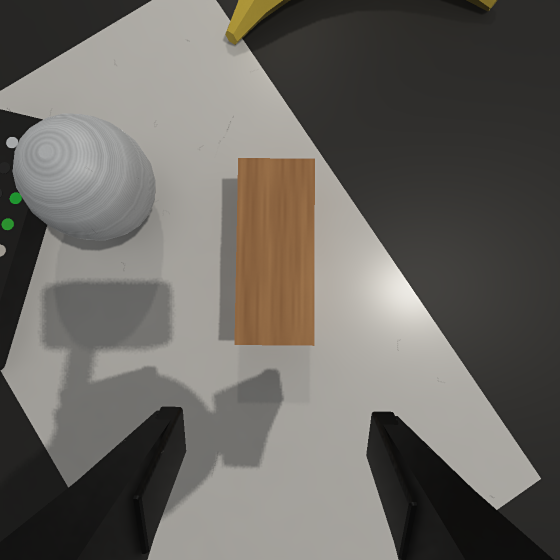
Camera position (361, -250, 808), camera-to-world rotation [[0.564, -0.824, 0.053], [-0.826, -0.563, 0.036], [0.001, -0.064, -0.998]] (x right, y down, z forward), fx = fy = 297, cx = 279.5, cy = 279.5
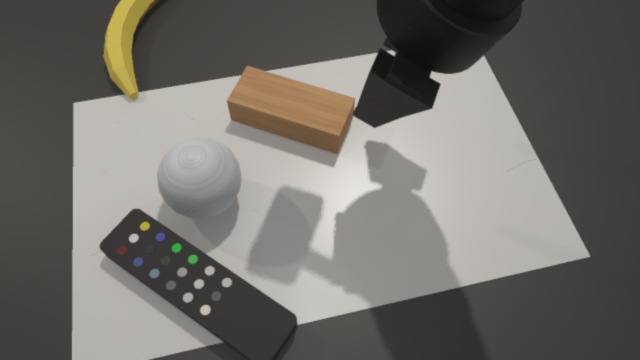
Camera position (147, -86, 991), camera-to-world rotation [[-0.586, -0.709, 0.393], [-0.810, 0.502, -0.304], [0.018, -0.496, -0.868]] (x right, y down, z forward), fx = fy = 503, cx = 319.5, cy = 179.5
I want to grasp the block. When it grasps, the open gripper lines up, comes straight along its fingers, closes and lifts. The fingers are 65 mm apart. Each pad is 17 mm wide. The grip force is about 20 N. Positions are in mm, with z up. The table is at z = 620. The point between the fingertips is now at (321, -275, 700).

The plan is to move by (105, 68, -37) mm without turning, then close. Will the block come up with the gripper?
No

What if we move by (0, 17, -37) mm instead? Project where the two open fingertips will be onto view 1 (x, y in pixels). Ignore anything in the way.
(180, 374) and (315, 377)

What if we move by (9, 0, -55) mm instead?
(227, 370) and (347, 373)

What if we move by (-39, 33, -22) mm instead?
(85, 439) and (237, 442)

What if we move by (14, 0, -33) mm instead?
(224, 373) and (363, 376)

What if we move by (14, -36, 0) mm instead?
(292, 454) and (476, 458)

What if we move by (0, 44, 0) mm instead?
(85, 357) and (266, 361)

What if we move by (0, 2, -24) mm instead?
(199, 403) and (348, 406)
